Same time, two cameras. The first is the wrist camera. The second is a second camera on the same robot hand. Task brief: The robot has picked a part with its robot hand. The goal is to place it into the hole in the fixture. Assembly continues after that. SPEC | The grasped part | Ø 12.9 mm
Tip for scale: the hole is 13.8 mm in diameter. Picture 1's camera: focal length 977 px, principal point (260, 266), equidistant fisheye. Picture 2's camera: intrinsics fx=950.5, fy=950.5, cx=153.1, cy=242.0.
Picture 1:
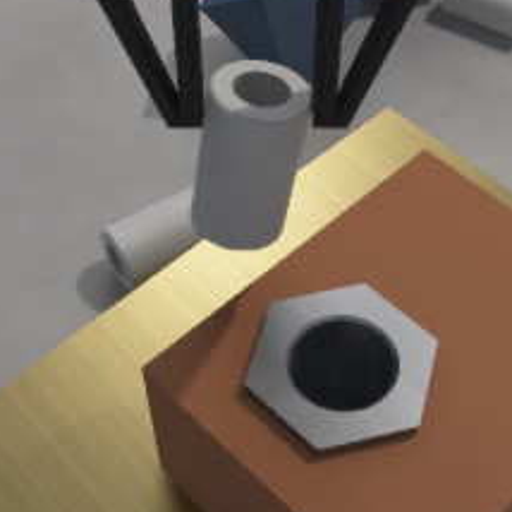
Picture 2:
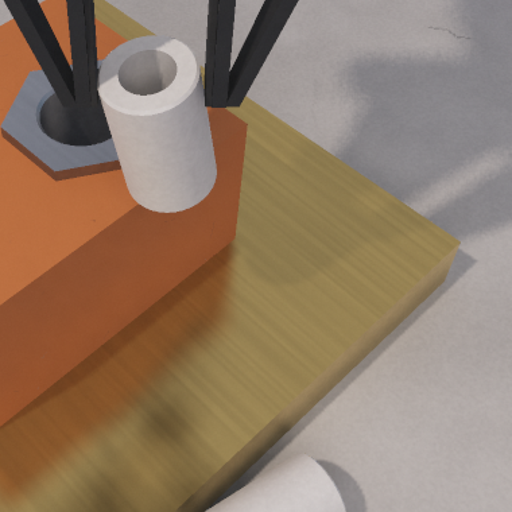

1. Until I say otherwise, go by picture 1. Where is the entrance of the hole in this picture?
(342, 362)
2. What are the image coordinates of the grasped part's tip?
(237, 217)
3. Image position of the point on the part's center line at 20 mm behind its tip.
(259, 98)
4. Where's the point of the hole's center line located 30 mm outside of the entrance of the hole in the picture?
(362, 207)
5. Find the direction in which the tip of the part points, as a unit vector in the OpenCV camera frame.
[-0.15, 0.68, 0.71]
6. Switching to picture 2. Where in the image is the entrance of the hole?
(82, 112)
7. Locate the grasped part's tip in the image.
(171, 174)
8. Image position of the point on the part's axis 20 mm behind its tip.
(149, 80)
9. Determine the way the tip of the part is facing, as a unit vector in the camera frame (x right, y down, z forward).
[0.15, 0.52, 0.84]
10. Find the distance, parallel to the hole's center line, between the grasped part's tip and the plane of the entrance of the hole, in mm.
6.4 mm
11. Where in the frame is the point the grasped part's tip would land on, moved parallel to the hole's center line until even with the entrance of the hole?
(170, 203)
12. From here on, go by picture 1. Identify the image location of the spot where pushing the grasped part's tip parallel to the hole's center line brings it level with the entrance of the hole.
(238, 247)
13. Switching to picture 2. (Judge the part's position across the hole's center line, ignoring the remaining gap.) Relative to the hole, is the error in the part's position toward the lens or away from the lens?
Toward the lens
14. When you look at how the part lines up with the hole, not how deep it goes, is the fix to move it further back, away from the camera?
Yes
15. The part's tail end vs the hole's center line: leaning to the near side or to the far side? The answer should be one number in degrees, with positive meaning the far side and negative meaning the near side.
-6
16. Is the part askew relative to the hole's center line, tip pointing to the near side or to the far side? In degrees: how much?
Far side, 6 degrees
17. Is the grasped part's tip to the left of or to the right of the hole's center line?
Right
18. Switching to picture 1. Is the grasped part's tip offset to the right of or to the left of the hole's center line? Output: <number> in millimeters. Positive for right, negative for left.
-14.6
